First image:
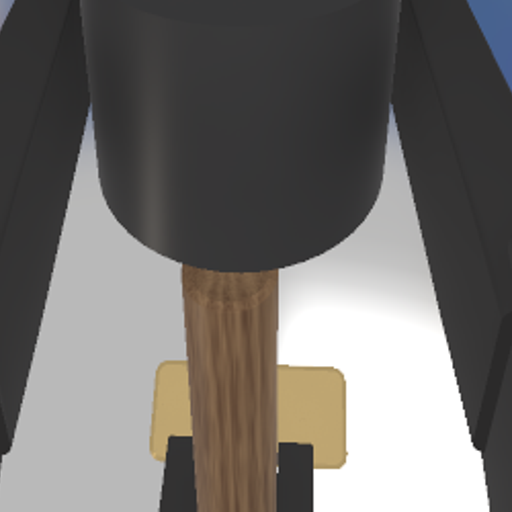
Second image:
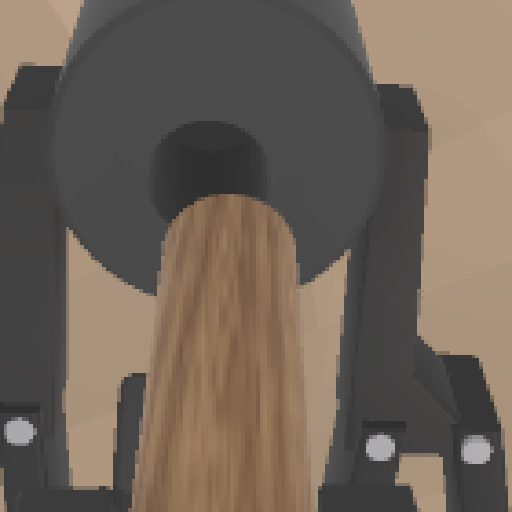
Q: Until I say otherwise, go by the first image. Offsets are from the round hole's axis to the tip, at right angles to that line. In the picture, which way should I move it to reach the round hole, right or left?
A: right
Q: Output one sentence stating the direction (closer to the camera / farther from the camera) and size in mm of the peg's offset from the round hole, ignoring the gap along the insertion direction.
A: The peg is 1.4 mm closer to the camera.
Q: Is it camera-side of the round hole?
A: Yes.
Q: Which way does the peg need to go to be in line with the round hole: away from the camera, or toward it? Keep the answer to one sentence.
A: It needs to go away from the camera.
